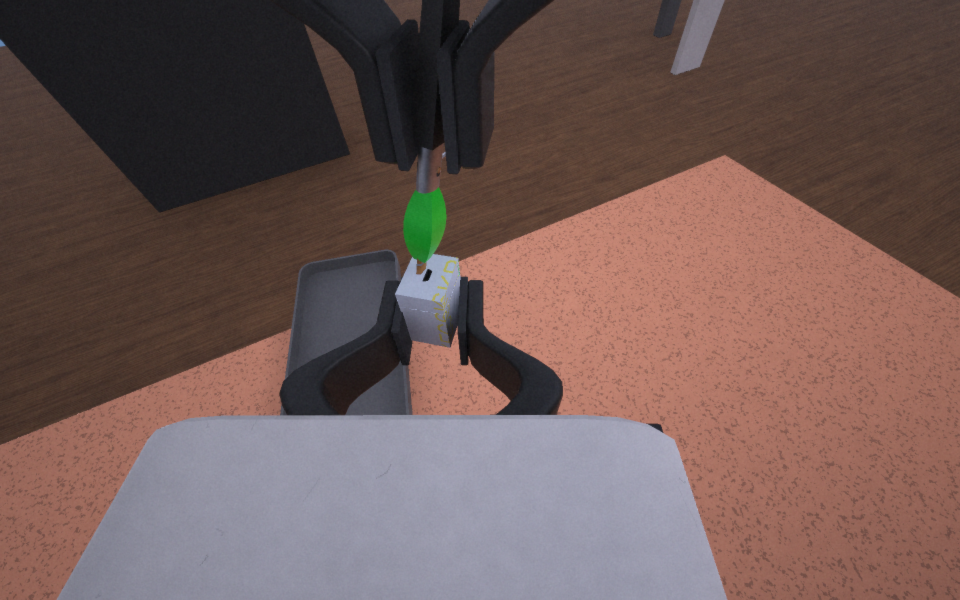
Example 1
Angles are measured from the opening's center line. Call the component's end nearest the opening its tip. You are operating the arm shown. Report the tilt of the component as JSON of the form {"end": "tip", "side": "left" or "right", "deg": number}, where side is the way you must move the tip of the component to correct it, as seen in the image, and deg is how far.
{"end": "tip", "side": "right", "deg": 13}
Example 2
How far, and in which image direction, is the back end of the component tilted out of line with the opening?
13° to the right
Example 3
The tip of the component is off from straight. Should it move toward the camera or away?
away
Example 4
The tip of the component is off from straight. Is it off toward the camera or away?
toward
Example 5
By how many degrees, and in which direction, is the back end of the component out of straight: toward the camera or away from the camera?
7°, away from the camera
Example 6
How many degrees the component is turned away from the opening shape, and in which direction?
10° clockwise
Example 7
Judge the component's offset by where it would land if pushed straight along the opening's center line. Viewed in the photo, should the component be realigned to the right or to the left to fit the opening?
Right
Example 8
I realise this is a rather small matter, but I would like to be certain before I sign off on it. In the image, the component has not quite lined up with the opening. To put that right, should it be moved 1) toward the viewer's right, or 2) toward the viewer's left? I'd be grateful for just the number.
1
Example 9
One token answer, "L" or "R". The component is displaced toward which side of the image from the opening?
L
